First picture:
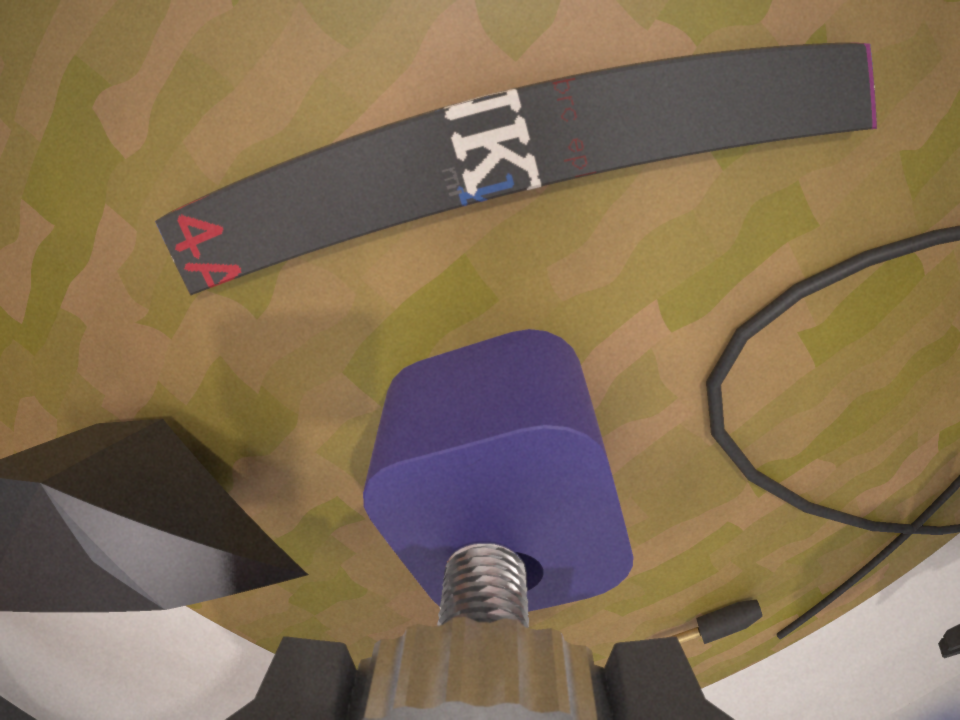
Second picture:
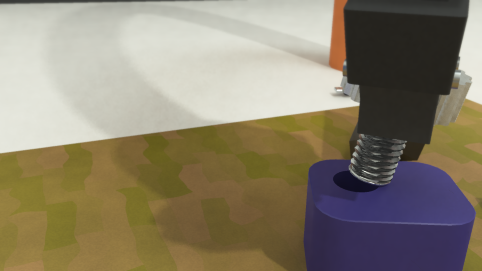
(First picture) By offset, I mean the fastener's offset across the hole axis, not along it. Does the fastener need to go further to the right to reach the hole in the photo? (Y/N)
Y
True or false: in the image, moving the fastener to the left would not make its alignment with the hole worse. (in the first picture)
False
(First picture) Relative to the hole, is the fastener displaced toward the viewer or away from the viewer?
Toward the viewer
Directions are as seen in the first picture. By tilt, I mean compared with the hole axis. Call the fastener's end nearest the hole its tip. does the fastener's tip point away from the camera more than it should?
yes
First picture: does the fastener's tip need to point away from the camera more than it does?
no
